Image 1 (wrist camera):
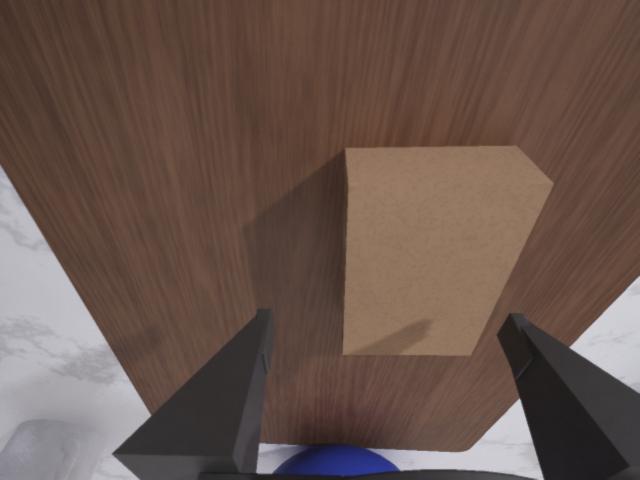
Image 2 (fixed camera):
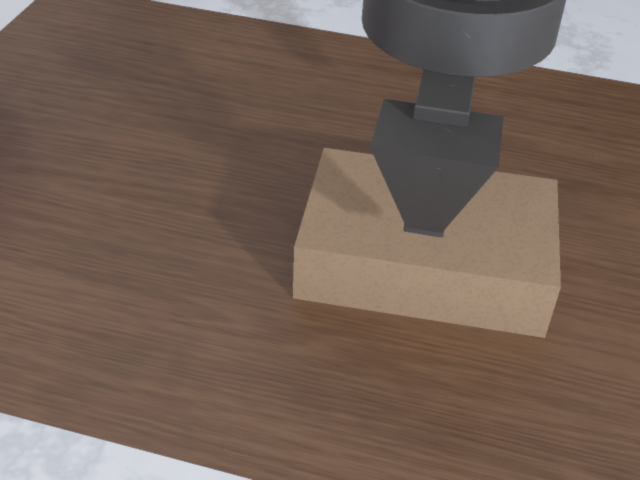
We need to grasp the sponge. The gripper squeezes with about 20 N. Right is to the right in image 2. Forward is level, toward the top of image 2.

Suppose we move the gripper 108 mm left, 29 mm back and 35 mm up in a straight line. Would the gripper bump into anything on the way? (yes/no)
no
